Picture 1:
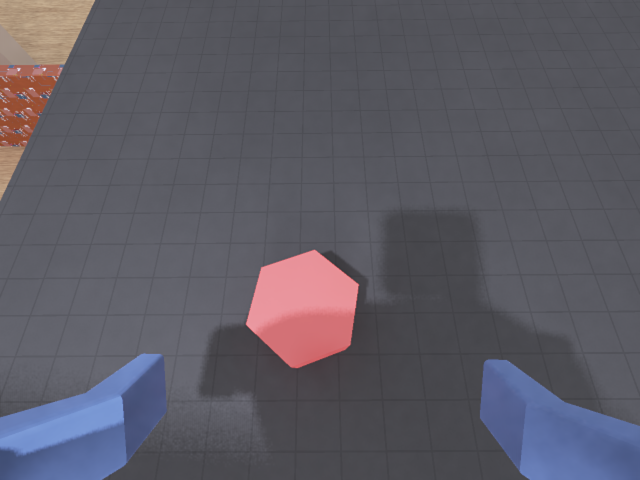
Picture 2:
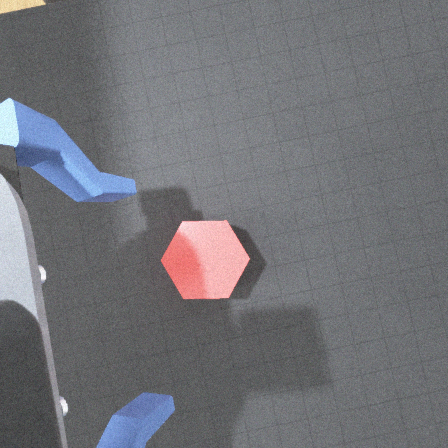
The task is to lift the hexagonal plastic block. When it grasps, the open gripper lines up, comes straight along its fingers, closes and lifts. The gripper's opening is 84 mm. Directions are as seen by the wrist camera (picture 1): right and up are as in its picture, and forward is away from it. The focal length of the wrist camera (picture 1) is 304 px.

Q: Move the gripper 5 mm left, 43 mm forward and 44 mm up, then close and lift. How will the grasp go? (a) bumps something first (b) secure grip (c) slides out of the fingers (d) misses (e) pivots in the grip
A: d

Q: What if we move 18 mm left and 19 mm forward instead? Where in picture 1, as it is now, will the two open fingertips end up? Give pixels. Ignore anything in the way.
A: (139, 357) and (395, 361)

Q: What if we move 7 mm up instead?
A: (165, 358) and (481, 363)

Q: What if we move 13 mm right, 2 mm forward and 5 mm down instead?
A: (214, 399) and (525, 404)
